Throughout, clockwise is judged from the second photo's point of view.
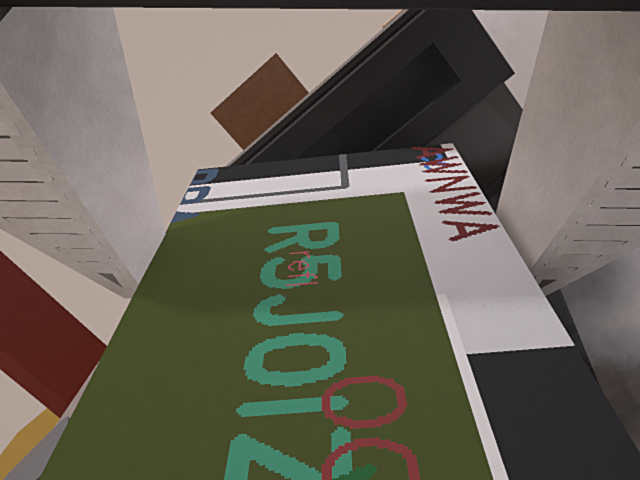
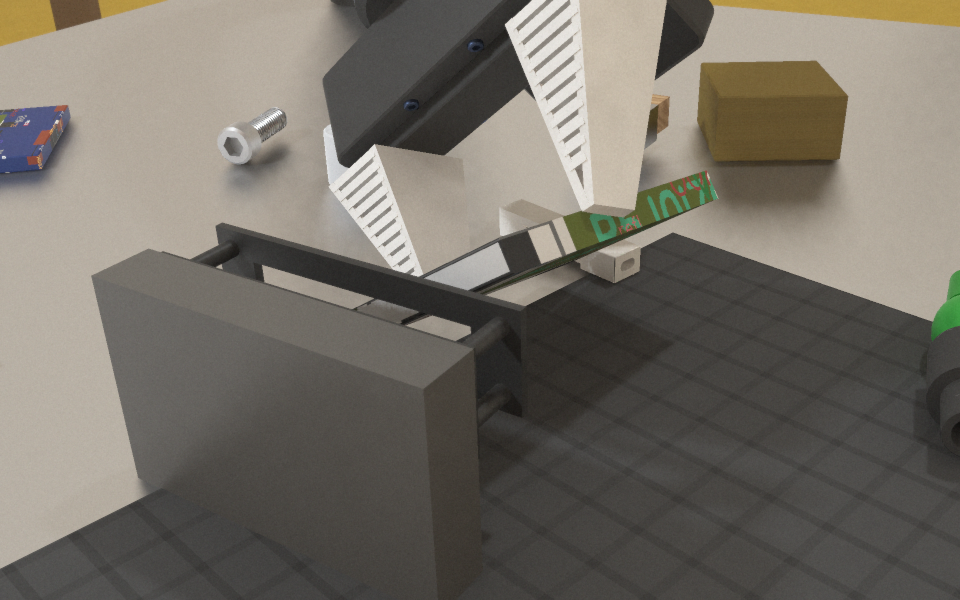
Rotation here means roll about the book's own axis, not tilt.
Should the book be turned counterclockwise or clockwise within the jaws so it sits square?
Counterclockwise
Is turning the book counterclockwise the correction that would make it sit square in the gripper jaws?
Yes
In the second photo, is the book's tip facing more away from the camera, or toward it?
Toward
